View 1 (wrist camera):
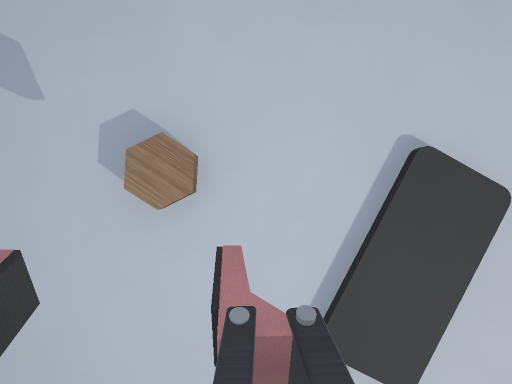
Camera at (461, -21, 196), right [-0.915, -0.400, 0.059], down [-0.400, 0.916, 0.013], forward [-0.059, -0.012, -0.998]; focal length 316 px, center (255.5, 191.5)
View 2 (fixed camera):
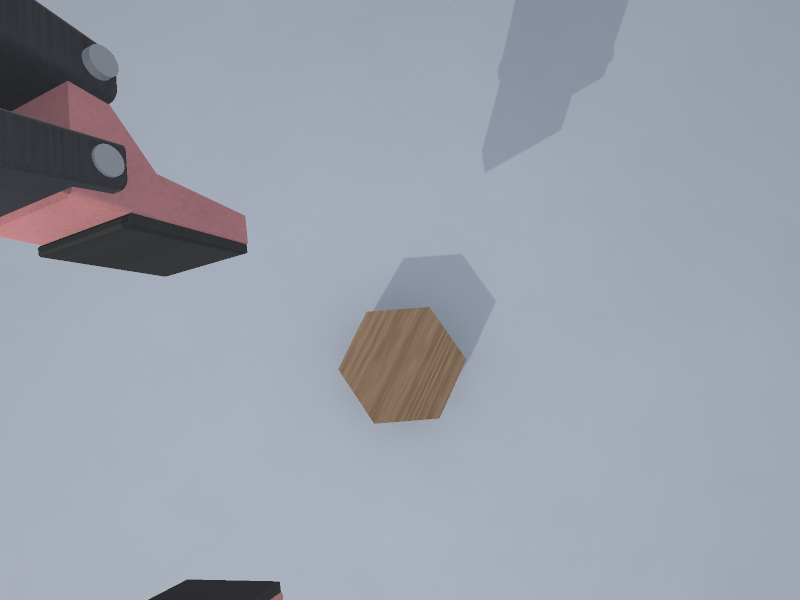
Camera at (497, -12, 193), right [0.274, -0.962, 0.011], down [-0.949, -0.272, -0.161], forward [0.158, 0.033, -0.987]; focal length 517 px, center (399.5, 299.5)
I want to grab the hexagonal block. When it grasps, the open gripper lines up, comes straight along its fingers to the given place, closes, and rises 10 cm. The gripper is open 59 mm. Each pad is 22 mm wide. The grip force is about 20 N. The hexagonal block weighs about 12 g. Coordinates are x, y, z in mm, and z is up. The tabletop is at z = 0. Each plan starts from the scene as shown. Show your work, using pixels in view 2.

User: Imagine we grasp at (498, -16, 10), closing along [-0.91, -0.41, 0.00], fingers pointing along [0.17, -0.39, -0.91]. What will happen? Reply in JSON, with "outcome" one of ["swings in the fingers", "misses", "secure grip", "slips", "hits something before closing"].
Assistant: Open fingertips: (395, 303) and (419, 471)
Their height above the table: 10 mm
Way in: clear.
The fingers overlap it by 13 mm from their tips.
Width at the pads: 37 mm
Once gripped, the pads press on it head-on.
Weight: about 12 g
Center of mass: (402, 365)
The pads can hold that.
Answer: {"outcome": "secure grip"}

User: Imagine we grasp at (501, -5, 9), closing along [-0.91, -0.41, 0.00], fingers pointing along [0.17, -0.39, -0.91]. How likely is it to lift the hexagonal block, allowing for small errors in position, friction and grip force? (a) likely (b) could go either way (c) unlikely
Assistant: Open fingertips: (368, 287) and (391, 454)
Their height above the table: 9 mm
Way in: clear.
The fingers overlap it by 13 mm from their tips.
Width at the pads: 37 mm
Once gripped, the pads press on it head-on.
Weight: about 12 g
Center of mass: (402, 365)
The pads can hold that.
Answer: a
